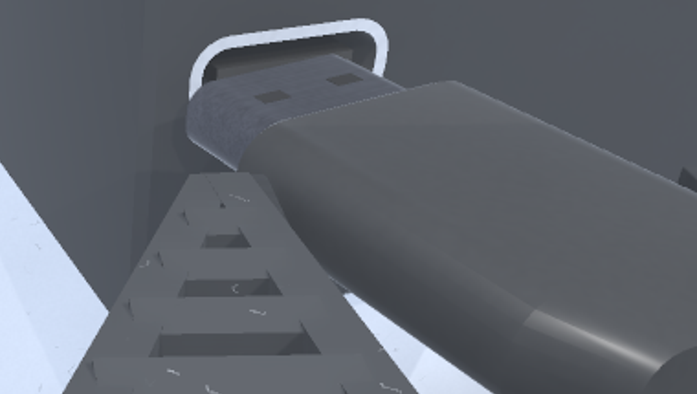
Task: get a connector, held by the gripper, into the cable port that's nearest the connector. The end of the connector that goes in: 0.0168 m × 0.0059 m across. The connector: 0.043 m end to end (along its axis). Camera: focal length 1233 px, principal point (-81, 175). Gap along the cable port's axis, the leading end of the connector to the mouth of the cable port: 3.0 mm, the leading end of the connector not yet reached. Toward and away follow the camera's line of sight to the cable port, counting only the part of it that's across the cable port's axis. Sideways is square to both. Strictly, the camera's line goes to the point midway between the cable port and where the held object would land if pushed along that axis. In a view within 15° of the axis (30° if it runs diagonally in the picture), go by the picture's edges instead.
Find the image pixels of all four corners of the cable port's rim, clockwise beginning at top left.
(203, 51), (380, 27), (370, 91), (198, 117)
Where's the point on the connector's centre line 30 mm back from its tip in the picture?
(549, 260)
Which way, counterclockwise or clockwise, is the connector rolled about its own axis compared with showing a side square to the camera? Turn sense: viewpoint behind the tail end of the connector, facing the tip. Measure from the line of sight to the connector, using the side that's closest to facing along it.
Counterclockwise
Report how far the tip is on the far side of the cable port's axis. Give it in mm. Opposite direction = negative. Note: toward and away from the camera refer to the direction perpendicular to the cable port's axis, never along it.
-2.7
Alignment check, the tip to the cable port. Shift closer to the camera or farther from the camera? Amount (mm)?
Farther, 2.7 mm
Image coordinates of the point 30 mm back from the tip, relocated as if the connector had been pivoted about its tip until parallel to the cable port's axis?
(492, 275)
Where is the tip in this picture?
(265, 97)
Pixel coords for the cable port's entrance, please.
(289, 72)
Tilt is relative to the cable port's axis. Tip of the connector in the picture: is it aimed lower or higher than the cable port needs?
lower
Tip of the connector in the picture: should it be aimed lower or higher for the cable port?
higher
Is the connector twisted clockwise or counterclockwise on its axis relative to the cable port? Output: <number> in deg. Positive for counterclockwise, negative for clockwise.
0.0
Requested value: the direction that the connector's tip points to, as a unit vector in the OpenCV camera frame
[-0.41, -0.42, 0.81]
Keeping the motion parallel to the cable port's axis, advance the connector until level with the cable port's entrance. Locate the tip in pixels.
(248, 84)
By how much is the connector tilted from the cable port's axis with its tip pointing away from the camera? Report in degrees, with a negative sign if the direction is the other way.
-7.0
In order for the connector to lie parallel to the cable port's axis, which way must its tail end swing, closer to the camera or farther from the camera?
Closer
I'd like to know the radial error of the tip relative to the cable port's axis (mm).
4.0 mm
